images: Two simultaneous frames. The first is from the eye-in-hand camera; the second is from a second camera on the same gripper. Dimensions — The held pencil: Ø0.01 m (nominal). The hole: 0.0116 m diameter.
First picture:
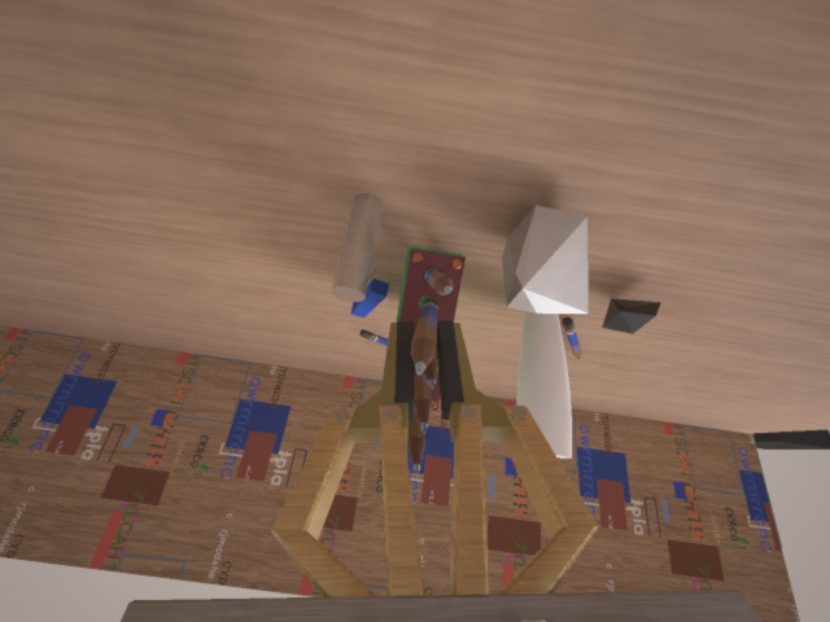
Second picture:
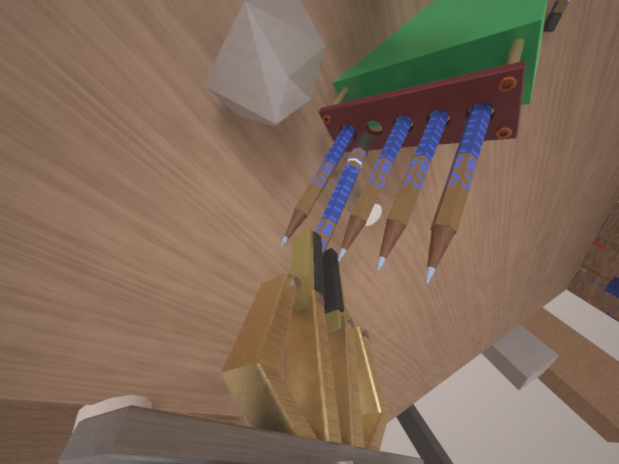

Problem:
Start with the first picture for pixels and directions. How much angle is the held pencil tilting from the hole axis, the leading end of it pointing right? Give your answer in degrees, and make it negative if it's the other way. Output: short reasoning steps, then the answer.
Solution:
Leading end at (430, 306)
50 mm back along its center line: (428, 320)
If it were straight, that would be at (436, 320)
The difference has a component of 8.4 px left
At about 1.99 px/mm, that's 8.4 / 1.99 = 4.2 mm
Its rear end leans asin(4.2 / 50) = 5° that way, so its leading end points right
Answer: 5
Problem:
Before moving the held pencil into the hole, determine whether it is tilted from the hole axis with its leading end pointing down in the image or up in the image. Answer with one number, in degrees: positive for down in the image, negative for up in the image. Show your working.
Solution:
Leading end at (430, 306)
50 mm back along its center line: (428, 320)
If it were straight, that would be at (436, 320)
The difference has a component of 0.4 px up in the image
At about 1.95 px/mm, that's 0.4 / 1.95 = 0.2 mm
Its rear end leans asin(0.2 / 50) = 0° that way
Answer: 0
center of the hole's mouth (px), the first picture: (427, 304)
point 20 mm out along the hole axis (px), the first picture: (429, 309)
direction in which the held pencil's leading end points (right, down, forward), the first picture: [0.07, -0.16, 0.99]
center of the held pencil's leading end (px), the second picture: (366, 137)
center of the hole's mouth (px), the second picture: (373, 129)
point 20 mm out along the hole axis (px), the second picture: (362, 150)
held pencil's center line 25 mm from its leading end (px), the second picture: (352, 167)
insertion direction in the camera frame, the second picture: [0.45, -0.82, 0.36]
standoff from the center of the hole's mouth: 9.8 mm
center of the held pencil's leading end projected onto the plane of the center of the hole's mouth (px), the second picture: (371, 127)
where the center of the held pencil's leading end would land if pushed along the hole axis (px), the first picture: (429, 303)
